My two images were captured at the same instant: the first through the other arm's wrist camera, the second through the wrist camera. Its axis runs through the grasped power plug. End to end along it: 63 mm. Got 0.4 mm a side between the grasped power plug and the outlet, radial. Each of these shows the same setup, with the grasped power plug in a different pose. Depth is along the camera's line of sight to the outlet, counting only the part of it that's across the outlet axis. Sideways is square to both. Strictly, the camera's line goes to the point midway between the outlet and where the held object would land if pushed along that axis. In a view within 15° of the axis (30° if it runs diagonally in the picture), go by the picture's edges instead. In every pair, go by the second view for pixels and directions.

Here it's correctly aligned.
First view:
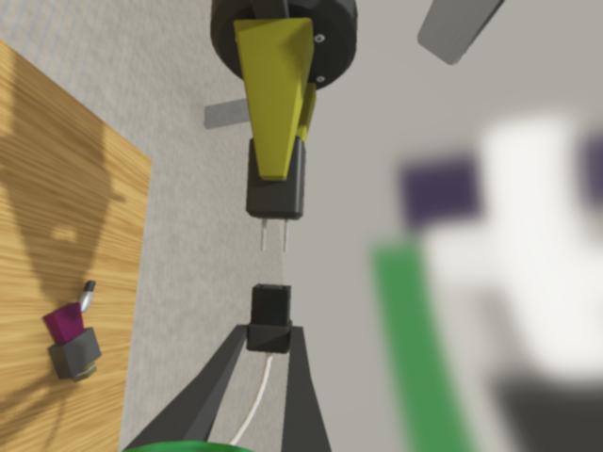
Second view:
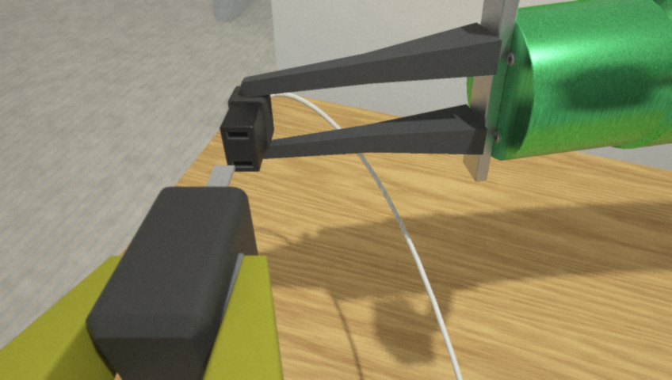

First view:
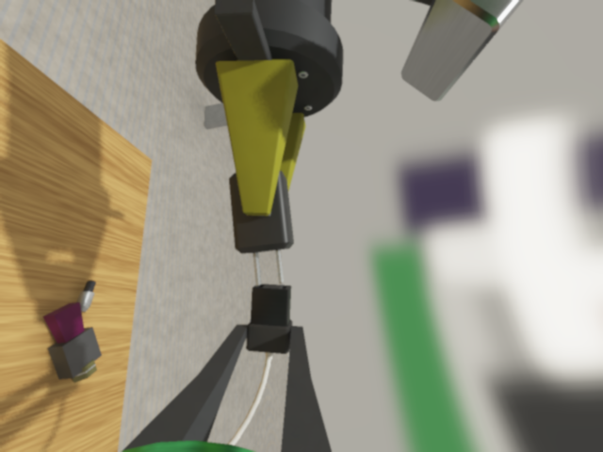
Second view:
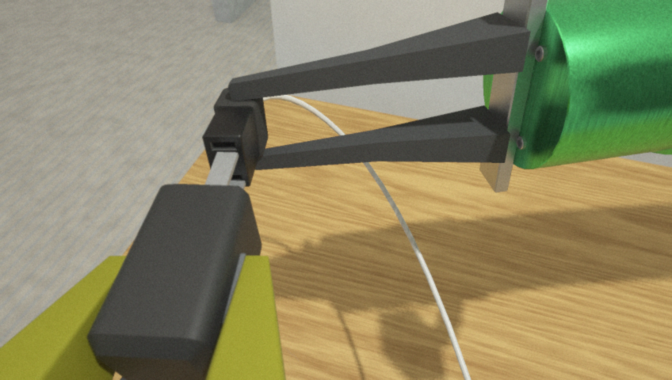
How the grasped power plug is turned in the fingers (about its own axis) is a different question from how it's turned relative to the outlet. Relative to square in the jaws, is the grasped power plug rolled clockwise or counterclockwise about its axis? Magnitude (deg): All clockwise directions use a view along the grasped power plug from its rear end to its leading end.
0°

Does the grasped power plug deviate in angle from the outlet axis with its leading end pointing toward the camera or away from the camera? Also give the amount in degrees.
toward, 10°

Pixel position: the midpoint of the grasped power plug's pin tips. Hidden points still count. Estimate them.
(232, 167)

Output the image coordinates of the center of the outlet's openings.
(227, 162)

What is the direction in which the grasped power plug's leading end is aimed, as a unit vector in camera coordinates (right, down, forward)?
[0.05, -0.73, 0.68]

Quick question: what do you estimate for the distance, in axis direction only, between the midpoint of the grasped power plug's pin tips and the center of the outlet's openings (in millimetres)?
1 mm

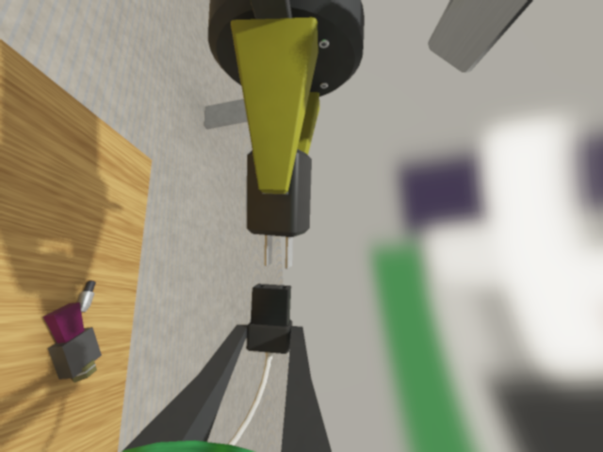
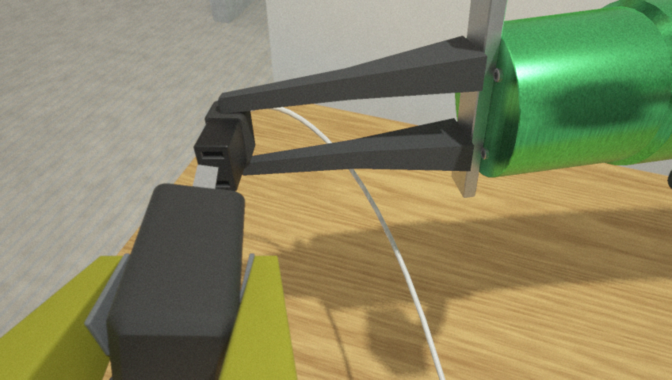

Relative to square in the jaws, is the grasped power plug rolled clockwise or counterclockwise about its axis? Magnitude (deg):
clockwise, 16°

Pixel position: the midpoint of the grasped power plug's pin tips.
(206, 182)

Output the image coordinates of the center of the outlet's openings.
(215, 170)

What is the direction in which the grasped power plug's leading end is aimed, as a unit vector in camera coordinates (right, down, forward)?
[-0.15, -0.60, 0.79]

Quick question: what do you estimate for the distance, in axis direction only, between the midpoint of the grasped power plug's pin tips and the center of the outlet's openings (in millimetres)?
11 mm

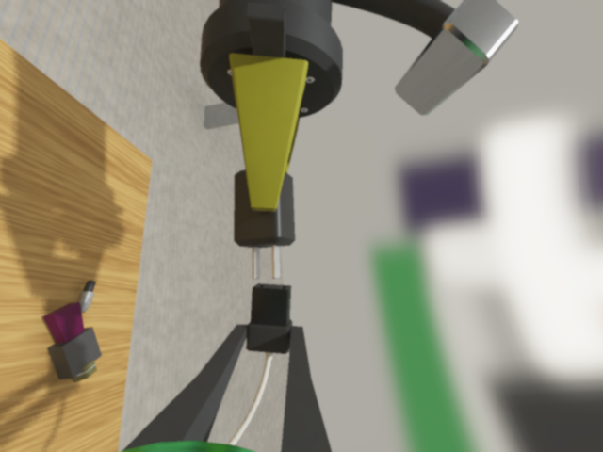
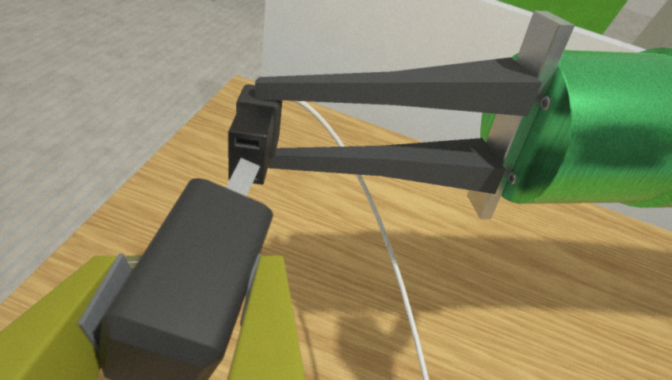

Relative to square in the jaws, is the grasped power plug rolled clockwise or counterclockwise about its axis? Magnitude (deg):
clockwise, 26°

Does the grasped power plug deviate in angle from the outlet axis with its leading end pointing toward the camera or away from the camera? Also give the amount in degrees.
toward, 7°

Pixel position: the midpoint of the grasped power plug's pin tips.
(244, 176)

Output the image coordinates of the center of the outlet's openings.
(246, 159)

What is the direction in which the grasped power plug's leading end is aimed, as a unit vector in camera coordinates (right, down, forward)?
[0.14, -0.66, 0.74]

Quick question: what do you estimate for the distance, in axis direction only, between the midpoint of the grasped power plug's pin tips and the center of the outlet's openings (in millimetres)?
4 mm
